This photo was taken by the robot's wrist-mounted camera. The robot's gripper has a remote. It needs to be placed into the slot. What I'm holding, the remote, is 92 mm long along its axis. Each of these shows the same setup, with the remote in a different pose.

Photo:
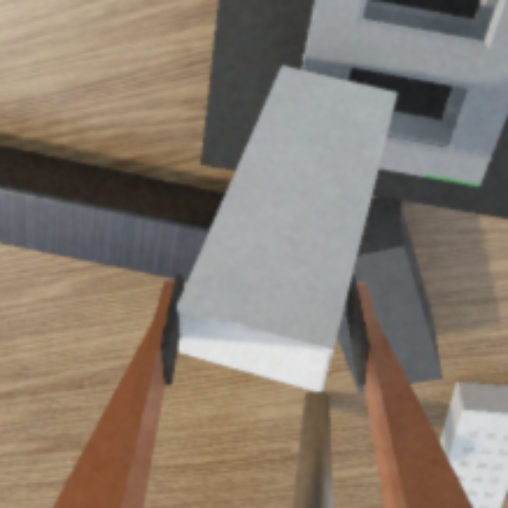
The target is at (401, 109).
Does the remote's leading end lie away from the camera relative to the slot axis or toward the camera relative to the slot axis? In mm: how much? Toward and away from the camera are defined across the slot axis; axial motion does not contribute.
toward, 6.9 mm

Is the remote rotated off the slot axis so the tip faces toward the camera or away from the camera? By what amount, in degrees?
toward, 12°

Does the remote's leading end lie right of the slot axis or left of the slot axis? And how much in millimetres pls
left, 20.5 mm

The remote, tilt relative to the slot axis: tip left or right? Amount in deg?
right, 13°
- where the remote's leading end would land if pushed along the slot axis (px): (335, 95)
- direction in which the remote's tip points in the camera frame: [0.25, -0.73, 0.64]

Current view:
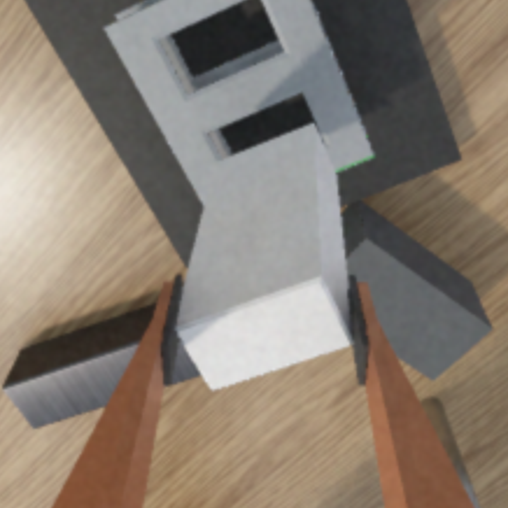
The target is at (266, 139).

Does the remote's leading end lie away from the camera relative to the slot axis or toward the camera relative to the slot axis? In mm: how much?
away, 1.7 mm

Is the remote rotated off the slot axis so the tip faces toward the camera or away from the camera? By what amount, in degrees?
0°

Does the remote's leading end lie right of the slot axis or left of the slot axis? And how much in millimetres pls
right, 3.1 mm

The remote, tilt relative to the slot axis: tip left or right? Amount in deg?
right, 2°
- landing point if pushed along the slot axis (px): (275, 143)
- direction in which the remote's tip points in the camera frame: [0.02, -0.48, 0.88]

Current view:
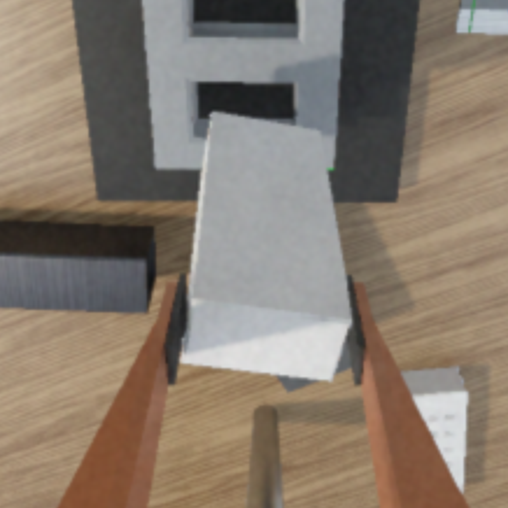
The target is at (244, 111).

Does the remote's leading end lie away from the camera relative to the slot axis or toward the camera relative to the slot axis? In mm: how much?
away, 3.0 mm

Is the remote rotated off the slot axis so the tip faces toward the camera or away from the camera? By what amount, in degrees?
toward, 5°

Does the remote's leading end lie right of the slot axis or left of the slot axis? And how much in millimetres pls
right, 6.2 mm

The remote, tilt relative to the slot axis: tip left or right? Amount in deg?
left, 2°
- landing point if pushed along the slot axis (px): (261, 120)
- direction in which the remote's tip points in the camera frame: [-0.04, -0.56, 0.82]

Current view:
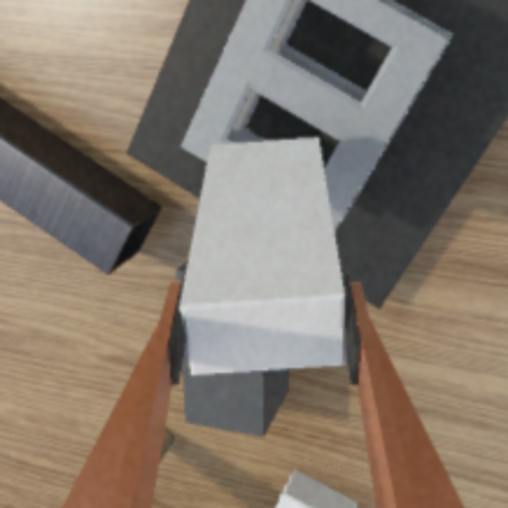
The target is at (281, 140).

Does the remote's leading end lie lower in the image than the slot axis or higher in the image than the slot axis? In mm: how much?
lower, 5.1 mm

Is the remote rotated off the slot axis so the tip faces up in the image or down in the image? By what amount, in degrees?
up, 9°

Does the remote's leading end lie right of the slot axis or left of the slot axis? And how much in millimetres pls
right, 0.9 mm

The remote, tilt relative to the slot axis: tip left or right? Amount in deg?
left, 18°
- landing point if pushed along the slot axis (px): (283, 154)
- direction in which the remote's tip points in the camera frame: [-0.02, -0.47, 0.88]

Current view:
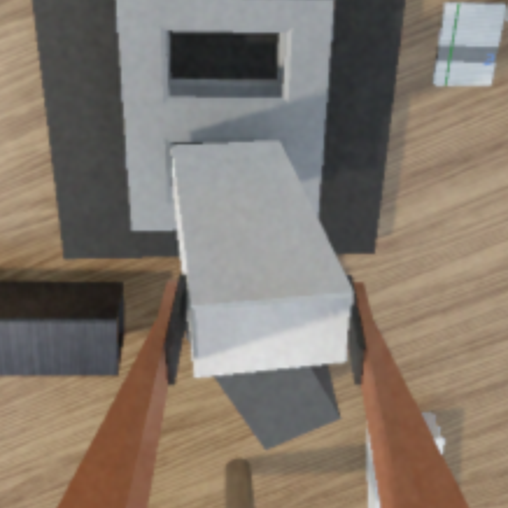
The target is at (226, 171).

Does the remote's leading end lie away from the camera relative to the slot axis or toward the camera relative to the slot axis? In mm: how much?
toward, 3.1 mm

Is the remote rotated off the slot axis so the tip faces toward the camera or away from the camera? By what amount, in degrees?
0°

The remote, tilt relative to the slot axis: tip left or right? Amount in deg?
left, 5°
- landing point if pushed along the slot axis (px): (225, 163)
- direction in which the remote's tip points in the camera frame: [-0.19, -0.47, 0.86]

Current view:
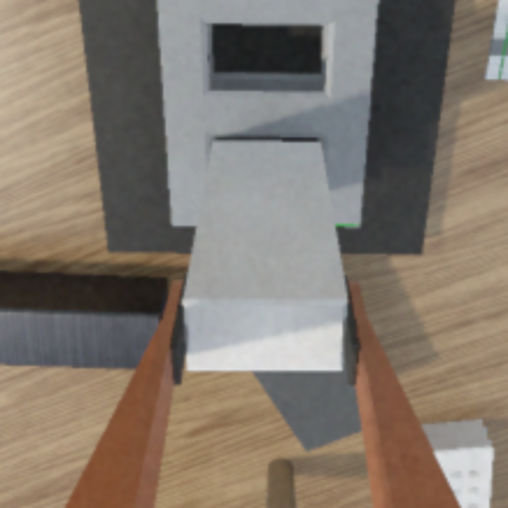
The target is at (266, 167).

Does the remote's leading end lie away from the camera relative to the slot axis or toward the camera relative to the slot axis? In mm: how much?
0.0 mm

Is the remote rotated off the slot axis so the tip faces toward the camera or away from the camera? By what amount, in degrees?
0°

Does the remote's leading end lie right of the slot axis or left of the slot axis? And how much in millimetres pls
0.0 mm

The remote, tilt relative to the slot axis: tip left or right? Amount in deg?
0°
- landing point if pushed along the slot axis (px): (266, 167)
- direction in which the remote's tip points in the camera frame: [-0.02, -0.47, 0.88]

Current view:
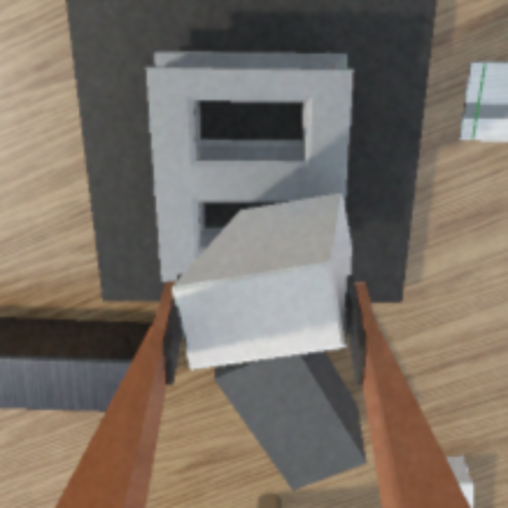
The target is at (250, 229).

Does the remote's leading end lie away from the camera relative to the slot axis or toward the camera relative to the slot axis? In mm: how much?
toward, 4.1 mm

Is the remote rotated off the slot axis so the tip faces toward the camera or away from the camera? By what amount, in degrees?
away, 16°

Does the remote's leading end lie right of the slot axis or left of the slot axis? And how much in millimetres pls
right, 16.0 mm

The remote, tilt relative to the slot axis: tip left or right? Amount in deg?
right, 7°
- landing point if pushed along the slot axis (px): (295, 219)
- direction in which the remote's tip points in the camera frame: [0.10, -0.20, 0.97]

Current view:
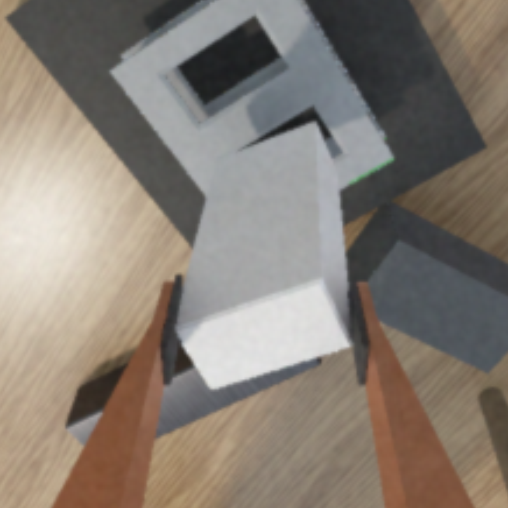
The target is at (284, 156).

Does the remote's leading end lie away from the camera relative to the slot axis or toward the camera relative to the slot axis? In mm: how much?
toward, 4.6 mm

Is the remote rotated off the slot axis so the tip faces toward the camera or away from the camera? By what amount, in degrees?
toward, 1°

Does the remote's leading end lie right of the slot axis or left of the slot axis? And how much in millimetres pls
left, 2.6 mm

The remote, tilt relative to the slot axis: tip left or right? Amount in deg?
right, 3°
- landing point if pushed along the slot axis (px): (276, 144)
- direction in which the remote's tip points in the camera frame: [0.02, -0.49, 0.87]
